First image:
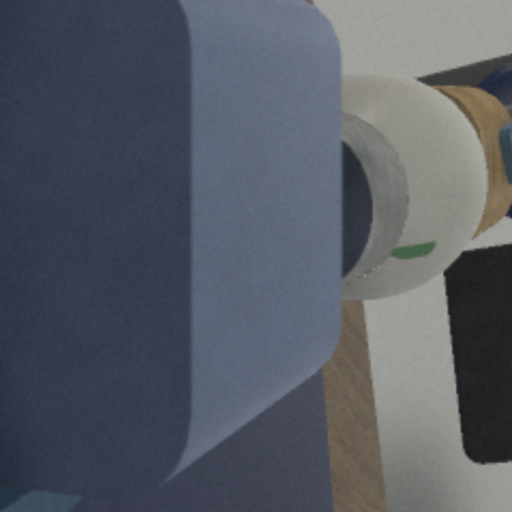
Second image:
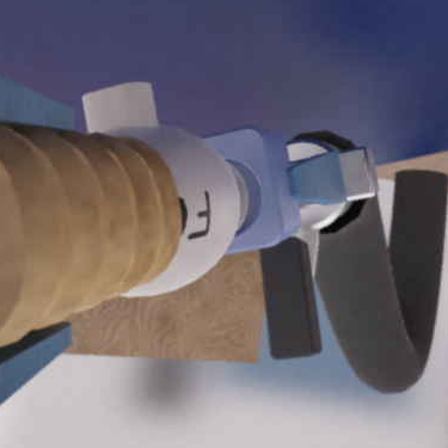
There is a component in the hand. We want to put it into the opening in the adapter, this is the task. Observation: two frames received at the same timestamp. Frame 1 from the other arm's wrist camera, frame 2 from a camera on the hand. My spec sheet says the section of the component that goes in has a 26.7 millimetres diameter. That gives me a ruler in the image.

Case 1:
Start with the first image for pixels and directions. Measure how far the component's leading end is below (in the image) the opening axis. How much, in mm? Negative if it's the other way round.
5.0
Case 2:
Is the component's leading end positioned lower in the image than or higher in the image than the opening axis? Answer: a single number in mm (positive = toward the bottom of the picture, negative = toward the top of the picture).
5.0
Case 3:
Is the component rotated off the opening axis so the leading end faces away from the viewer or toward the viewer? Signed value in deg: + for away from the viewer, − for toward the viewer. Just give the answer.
0
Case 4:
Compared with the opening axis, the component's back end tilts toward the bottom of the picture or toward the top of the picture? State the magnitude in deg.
0°
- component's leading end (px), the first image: (287,207)
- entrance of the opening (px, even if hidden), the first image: (176,192)
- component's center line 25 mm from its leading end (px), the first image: (352,189)
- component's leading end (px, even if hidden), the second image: (207,199)
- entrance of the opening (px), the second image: (223,197)
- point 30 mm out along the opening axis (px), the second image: (189,202)
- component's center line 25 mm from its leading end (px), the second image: (170,205)
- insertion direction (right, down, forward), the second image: [0.27, -0.01, 0.96]
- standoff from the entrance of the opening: 28.4 mm
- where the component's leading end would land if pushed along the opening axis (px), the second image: (237,195)
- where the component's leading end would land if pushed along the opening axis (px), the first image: (178,238)
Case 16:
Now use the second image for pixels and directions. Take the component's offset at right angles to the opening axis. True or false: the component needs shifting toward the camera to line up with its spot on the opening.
False
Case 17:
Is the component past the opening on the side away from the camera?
No
